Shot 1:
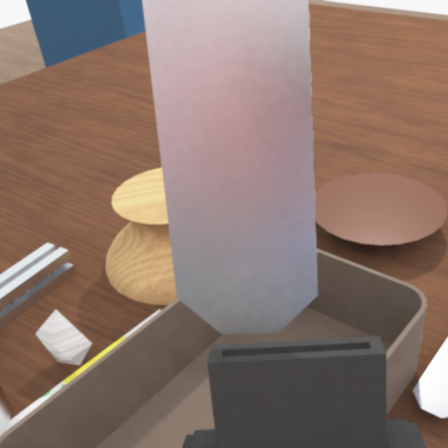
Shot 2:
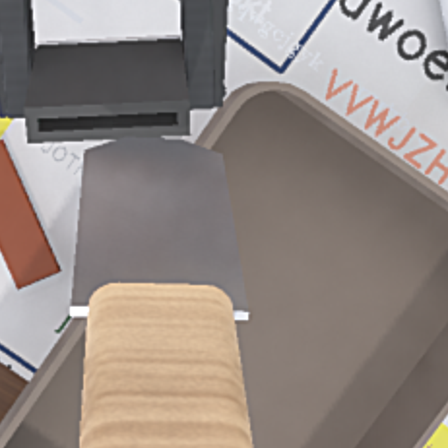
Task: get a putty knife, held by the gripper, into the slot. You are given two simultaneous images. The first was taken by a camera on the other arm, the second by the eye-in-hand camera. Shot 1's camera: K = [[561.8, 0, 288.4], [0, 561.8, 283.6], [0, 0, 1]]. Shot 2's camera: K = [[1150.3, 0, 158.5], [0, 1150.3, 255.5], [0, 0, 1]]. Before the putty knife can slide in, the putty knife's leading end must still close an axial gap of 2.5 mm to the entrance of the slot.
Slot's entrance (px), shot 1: [296, 349]
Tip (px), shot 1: [250, 333]
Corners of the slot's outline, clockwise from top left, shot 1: [223, 349], [369, 342], [371, 348], [221, 356]
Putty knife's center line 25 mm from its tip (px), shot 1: [240, 209]
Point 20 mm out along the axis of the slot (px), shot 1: [290, 251]
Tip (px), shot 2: [152, 139]
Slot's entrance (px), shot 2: [107, 122]
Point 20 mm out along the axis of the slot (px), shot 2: [106, 160]
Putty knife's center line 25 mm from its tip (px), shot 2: [154, 193]
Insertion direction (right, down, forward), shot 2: [-0.03, -0.47, 0.88]
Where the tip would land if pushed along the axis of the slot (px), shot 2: [152, 134]
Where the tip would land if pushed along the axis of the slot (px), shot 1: [250, 344]

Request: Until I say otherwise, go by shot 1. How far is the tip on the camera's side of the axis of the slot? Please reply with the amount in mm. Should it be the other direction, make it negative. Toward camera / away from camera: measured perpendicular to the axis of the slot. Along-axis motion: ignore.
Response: -4

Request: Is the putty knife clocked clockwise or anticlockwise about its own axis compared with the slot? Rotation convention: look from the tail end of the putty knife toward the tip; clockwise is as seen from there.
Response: Clockwise

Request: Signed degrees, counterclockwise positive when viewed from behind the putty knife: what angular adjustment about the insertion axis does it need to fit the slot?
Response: +5

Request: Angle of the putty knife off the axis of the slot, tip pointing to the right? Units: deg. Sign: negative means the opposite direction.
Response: 0
